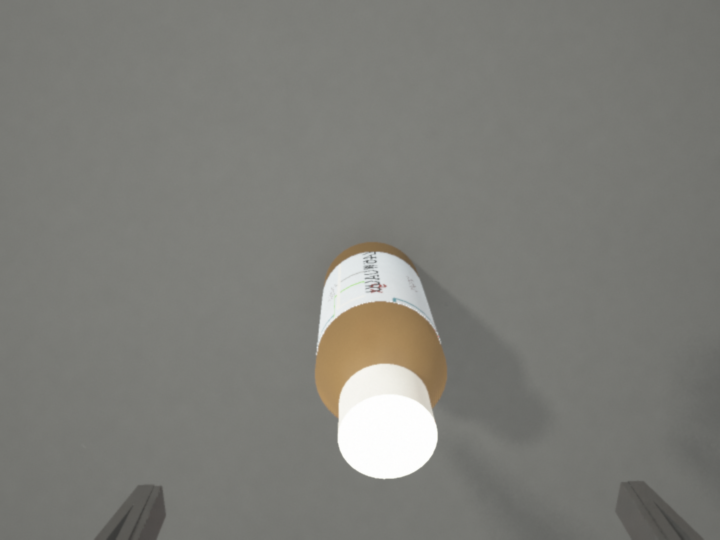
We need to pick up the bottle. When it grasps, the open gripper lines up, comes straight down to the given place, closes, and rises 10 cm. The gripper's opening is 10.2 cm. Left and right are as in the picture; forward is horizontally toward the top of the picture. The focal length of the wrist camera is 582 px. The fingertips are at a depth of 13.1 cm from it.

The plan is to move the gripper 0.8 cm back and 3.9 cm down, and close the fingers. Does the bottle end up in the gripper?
Yes

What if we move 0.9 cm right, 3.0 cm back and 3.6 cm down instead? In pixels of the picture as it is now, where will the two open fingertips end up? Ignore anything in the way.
[243, 496] and [582, 493]

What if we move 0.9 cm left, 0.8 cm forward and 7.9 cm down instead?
[202, 319] and [495, 319]

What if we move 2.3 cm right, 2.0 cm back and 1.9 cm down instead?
[281, 510] and [659, 506]
